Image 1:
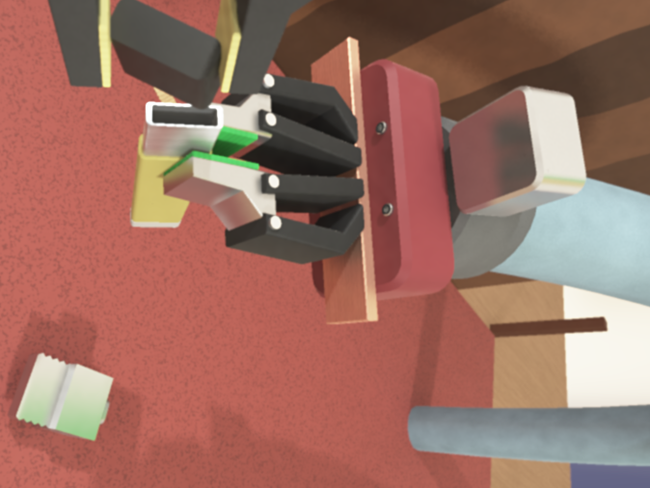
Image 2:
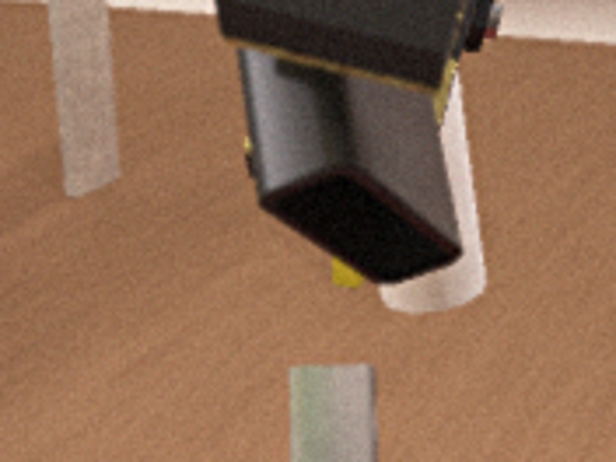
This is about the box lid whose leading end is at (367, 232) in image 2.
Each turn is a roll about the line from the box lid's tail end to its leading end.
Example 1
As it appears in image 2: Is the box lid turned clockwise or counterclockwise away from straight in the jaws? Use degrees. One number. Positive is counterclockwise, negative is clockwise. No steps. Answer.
27
